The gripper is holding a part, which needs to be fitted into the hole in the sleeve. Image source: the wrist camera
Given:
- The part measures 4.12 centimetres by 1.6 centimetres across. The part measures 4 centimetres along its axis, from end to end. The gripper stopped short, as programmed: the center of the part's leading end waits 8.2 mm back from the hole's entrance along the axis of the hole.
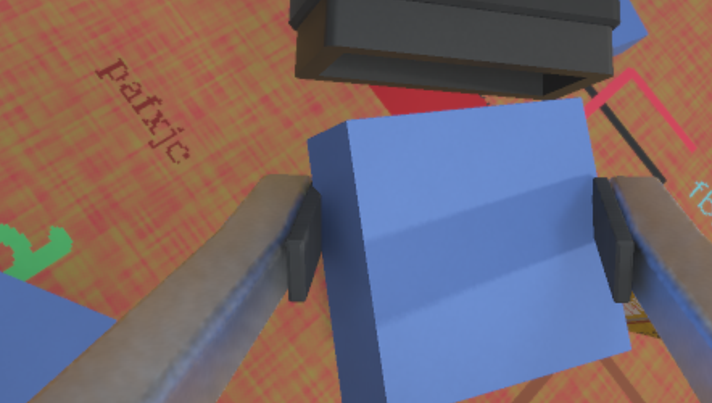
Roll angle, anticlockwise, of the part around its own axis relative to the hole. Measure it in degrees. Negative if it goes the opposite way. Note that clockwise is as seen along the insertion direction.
-7
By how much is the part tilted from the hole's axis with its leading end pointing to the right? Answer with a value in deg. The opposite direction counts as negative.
-10
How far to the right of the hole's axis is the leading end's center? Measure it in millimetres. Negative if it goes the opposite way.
-0.8
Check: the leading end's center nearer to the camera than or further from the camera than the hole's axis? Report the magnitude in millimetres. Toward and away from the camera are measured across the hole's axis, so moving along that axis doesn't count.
7.0 mm nearer
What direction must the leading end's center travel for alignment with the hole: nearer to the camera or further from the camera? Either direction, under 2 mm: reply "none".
further
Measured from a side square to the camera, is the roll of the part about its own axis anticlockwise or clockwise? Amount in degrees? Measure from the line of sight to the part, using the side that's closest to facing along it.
30 degrees clockwise
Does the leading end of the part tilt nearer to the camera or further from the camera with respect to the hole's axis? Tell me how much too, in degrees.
3 degrees nearer
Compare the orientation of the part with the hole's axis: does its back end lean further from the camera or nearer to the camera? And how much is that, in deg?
3 degrees further
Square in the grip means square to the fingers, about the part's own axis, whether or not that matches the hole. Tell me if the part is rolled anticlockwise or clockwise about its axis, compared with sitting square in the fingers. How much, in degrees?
29 degrees clockwise
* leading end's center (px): (448, 117)
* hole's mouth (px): (453, 76)
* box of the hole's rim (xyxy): [318, 52, 587, 96]
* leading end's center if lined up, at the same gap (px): (453, 125)
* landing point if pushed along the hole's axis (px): (448, 66)
